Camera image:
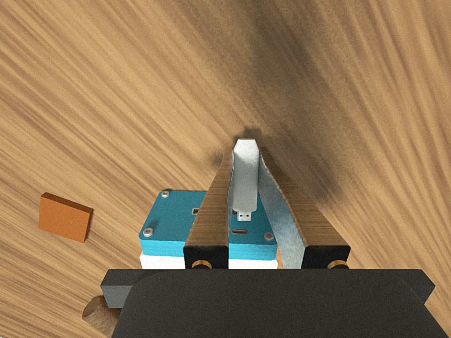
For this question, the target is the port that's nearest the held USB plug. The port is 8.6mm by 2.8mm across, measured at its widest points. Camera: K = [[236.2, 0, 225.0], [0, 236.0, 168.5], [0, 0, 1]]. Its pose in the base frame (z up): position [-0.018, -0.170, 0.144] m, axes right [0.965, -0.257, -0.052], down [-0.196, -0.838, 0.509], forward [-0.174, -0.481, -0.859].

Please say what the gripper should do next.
Tilt the held USB plug's back end 14.5° toward the camera, pivoting on its tip. Twist it 3.0° clockwise, as seen from its back end. Shift the held USB plug 2.4 mm left and 1.4 mm toward the camera. Then slide it straight in.

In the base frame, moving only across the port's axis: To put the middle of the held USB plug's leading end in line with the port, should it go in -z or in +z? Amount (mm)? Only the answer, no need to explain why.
+z, 1.3 mm

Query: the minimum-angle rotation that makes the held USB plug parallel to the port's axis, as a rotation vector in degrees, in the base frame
[14, -4, 0]

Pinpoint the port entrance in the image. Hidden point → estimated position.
[239, 231]

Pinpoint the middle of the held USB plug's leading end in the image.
[244, 220]

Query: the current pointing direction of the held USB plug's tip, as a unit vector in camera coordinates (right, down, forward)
[0.00, 0.96, 0.28]

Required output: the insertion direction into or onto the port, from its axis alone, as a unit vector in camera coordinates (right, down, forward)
[0.00, 0.86, 0.51]

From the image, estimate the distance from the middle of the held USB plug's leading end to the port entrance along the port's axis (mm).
8.3 mm

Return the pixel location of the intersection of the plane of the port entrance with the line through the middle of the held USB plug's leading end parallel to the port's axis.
[243, 230]

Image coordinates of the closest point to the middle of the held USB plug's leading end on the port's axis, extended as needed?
[239, 221]

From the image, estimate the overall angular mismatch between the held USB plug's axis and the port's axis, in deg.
14.6°
